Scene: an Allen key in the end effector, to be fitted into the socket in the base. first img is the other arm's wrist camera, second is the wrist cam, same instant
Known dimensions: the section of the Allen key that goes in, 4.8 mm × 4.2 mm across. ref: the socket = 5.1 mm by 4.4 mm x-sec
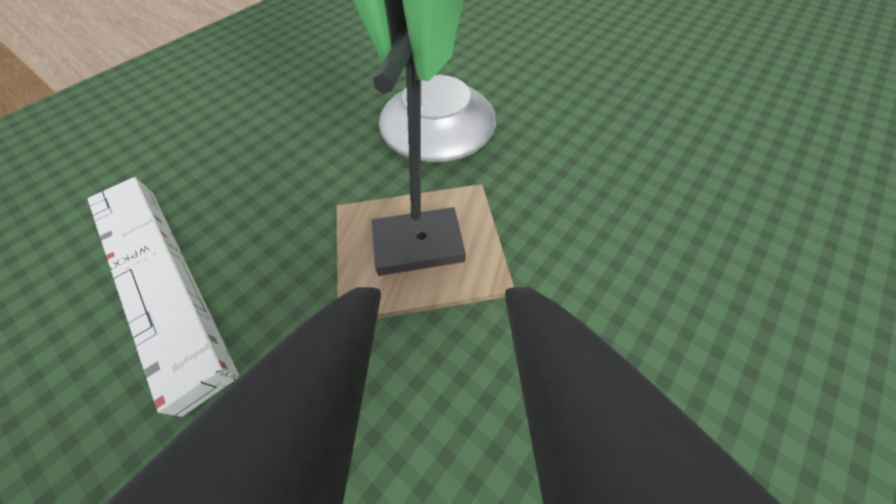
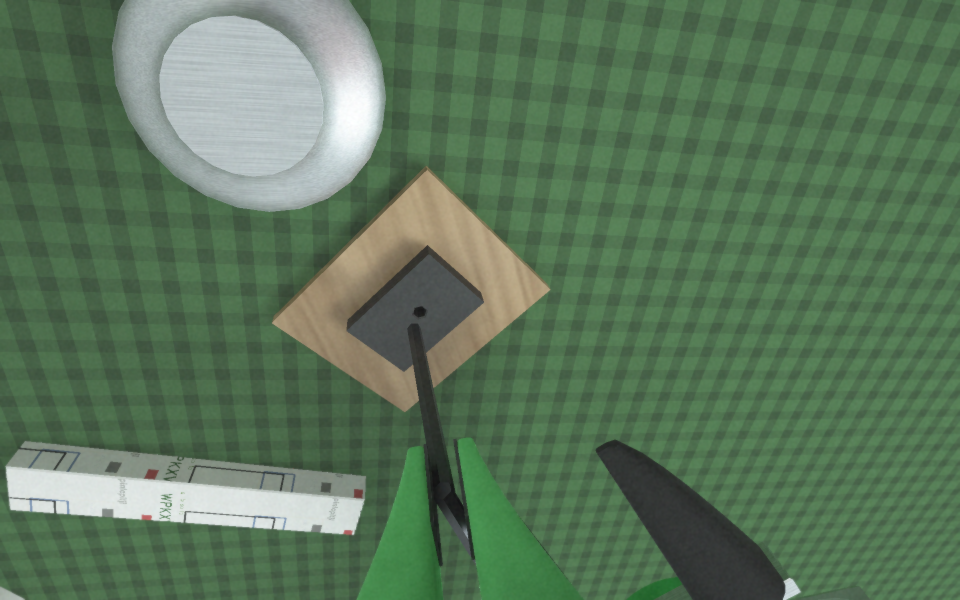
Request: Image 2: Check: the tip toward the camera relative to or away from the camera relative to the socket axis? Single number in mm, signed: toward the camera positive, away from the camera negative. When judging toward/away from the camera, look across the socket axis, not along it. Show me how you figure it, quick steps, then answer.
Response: Image 2: tip at x=413, y=328, socket at x=419, y=312
Image 1: tip at x=415, y=217, socket at x=421, y=235
Let g be the gap along the axis, d the offset away from image 2's camera, and s the offset to the right in image 2
s ≈ -2.6 mm
In image 2 it looks 5.2 mm out along the axis: 0.53 g + 0.85 d + 0.01 s = 5.2
In image 1 it looks 8.6 mm out along the axis: 0.58 g - 0.63 d - 0.52 s = 8.6
Solving: g = 11.4 mm, d = -1.0 mm
=> 1.0
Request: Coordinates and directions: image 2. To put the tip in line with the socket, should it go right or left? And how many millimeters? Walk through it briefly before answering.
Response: Tip at x=413, y=328, socket at x=419, y=312
Gap along the axis ≈ 11.5 mm
Pushed straight in, it lands at x=412, y=311
Its miss has a component of 7.2 px left
Scale that way ≈ 2.74 px/mm
Offset = 7.2 / 2.74 = 2.6 mm
=> 2.6 mm right
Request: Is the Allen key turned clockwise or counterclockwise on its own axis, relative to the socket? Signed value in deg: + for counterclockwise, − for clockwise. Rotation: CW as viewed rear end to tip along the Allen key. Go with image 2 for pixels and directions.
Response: -21
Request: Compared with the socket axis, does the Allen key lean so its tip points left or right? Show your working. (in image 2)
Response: Tip at x=413, y=328
50 mm back along its center line: x=430, y=418
If it were straight, that would be at x=422, y=430
The difference has a component of 9.3 px right
At about 3.76 px/mm, that's 9.3 / 3.76 = 2.5 mm
Its rear end leans asin(2.5 / 50) = 3° that way, so its tip points left
=> left
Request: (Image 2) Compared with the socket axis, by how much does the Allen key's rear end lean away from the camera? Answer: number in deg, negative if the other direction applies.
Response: -4
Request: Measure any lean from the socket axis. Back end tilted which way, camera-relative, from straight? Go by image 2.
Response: Toward the camera.
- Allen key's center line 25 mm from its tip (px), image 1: x=415, y=176
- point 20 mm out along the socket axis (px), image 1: x=417, y=209
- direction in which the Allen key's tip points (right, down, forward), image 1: [-0.06, 0.56, 0.83]
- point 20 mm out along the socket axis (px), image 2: x=423, y=343
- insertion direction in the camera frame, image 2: [-0.15, -0.49, 0.86]
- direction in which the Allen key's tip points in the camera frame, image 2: [-0.19, -0.42, 0.89]
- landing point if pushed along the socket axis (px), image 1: x=418, y=231
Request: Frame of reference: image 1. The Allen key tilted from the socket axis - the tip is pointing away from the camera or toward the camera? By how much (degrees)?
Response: 2 degrees toward
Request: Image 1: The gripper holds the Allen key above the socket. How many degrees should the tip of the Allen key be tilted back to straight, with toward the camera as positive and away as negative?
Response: -2°
